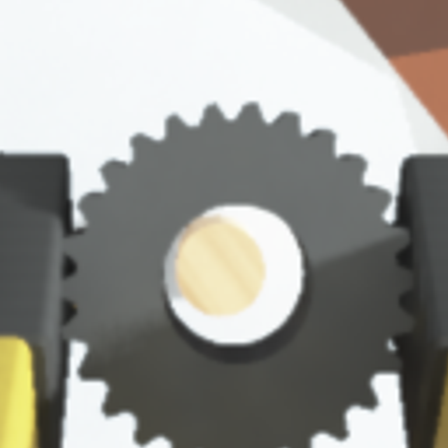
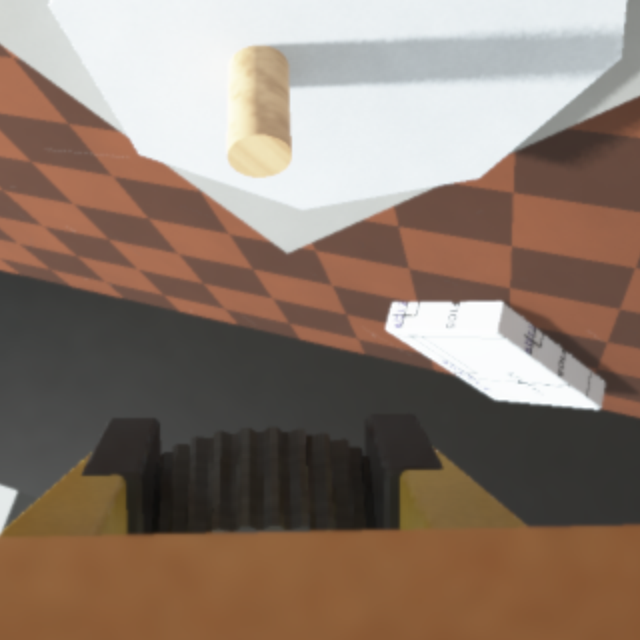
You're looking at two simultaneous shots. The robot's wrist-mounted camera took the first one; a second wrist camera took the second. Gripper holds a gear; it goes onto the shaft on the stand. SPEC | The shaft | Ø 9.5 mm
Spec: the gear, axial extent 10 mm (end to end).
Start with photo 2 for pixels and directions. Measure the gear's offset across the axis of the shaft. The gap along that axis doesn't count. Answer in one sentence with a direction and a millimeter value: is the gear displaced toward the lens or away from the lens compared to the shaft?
It is displaced 3.9 mm away from the lens.
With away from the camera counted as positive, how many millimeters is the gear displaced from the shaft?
3.9 mm
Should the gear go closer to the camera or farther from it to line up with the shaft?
Closer
